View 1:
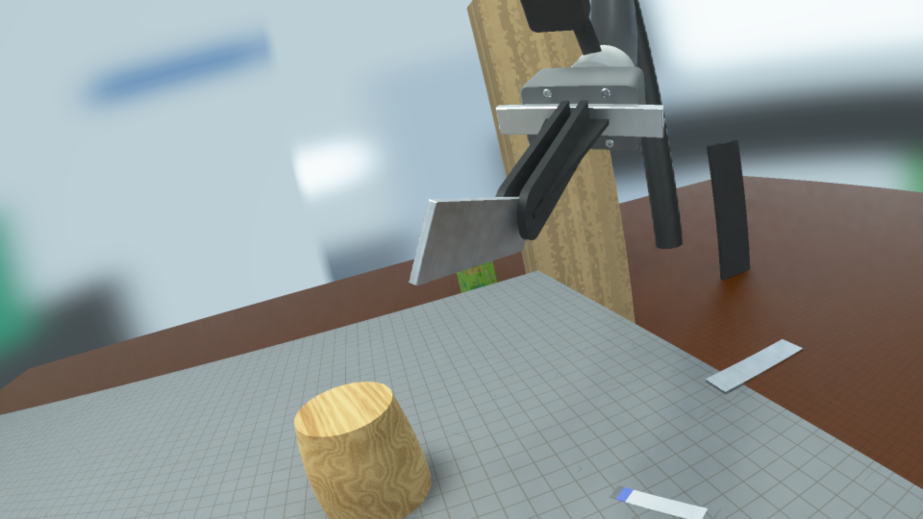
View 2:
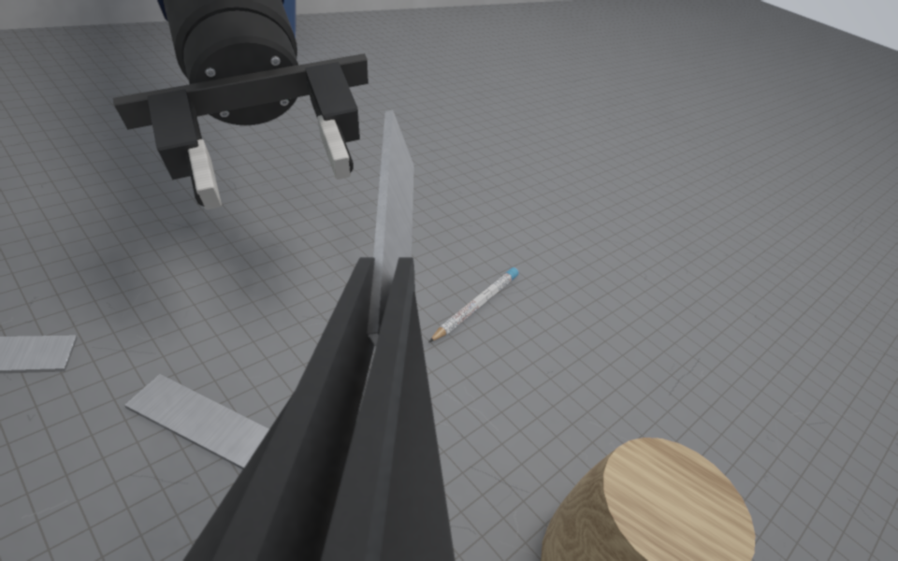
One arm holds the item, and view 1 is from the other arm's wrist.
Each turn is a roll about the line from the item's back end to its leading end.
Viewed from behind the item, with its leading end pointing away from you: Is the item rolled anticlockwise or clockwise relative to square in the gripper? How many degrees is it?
14 degrees anticlockwise
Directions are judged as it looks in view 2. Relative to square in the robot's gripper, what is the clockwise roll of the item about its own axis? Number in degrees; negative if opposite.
-14
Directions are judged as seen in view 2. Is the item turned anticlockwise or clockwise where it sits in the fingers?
anticlockwise
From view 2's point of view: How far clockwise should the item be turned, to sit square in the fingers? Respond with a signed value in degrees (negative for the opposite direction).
14
